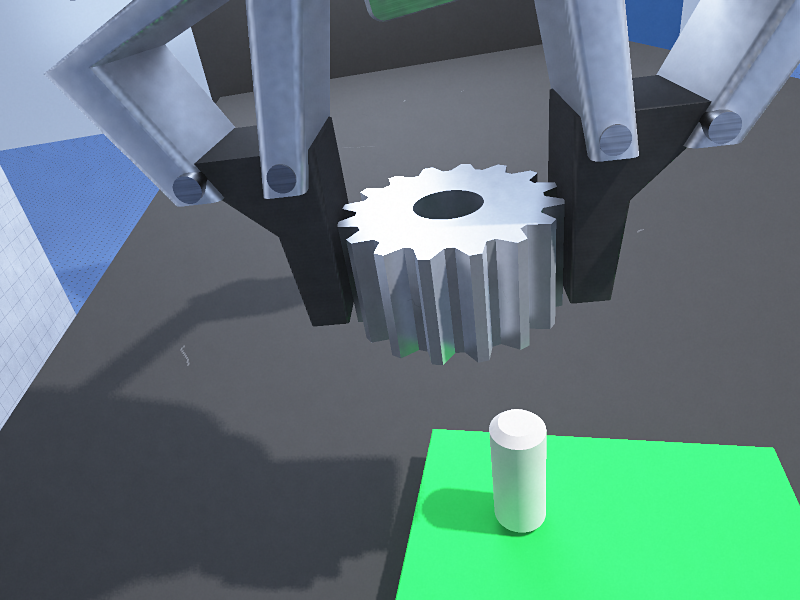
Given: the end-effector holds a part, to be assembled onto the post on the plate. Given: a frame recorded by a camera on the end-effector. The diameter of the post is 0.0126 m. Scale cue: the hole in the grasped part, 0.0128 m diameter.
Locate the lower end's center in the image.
(457, 300)
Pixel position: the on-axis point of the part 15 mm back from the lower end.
(450, 232)
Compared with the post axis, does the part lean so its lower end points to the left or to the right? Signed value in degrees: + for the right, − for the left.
0
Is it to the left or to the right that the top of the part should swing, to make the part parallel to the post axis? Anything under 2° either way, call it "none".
none
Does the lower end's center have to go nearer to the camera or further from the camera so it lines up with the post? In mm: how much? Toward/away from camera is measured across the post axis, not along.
2.1 mm nearer
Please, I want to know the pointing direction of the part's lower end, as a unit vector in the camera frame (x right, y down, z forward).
[0.14, 0.84, 0.53]
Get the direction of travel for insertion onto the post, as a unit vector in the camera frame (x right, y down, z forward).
[0.13, 0.85, 0.52]
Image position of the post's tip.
(517, 422)
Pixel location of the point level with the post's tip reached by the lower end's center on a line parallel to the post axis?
(468, 417)
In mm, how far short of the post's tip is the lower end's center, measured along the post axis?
31.6 mm
